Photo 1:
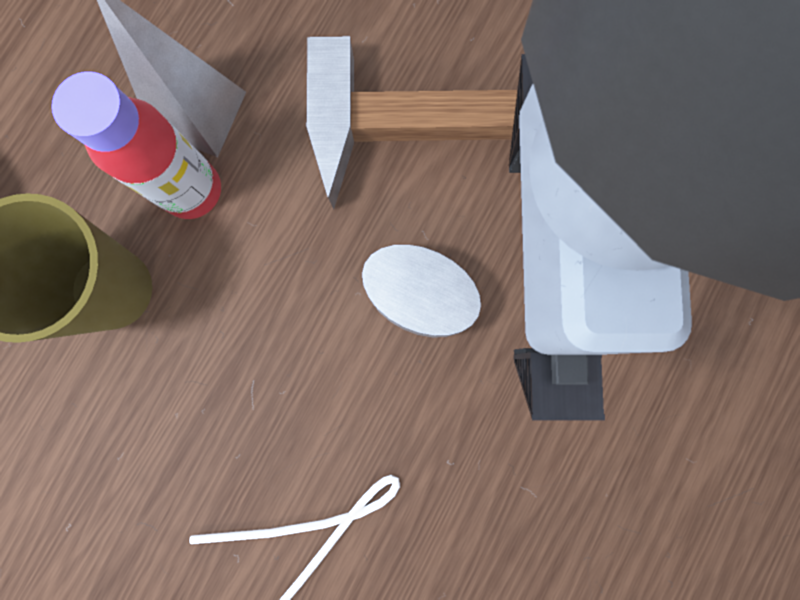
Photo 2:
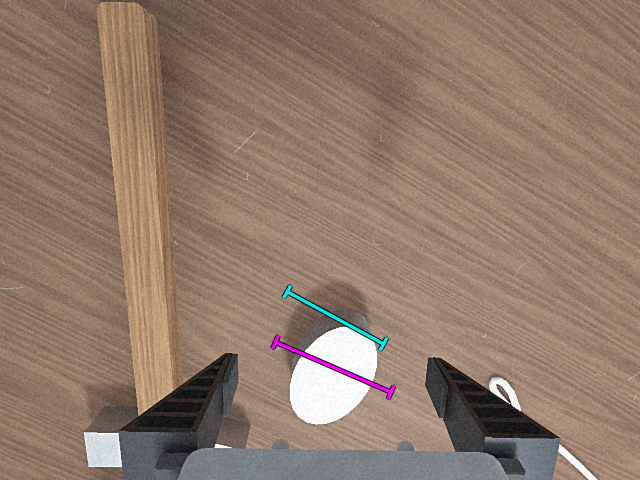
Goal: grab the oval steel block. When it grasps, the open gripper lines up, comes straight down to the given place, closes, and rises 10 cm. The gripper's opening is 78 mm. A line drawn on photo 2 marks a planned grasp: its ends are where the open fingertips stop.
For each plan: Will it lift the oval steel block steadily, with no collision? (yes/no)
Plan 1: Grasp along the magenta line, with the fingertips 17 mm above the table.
yes
